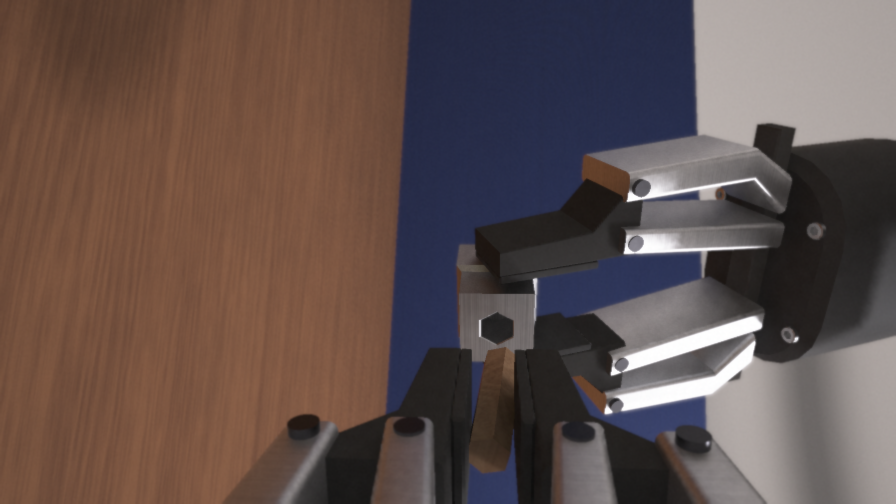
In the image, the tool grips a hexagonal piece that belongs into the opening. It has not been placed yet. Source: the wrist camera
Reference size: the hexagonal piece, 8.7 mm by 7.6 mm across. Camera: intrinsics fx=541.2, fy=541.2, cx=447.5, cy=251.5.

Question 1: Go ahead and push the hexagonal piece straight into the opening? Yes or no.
No. Tilt the hexagonal piece's back end 6° right, pivoting on its tip. Roll it 13° counterclockwise, as seen from its back end. Shift the hexagonal piece 1 mm left and 2 mm to the far side. Then slide it straight in.
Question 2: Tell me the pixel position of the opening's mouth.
(496, 328)
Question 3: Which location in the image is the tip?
(501, 362)
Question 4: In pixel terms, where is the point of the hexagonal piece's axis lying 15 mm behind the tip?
(495, 404)
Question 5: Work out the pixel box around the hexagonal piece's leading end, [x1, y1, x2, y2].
[484, 347, 519, 376]
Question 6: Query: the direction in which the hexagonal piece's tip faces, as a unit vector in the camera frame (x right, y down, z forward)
[0.17, -0.40, 0.90]
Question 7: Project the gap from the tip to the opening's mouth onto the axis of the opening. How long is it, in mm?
17 mm
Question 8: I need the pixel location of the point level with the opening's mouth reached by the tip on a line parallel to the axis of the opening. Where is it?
(500, 323)
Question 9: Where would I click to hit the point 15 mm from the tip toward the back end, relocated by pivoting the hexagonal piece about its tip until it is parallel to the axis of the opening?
(502, 404)
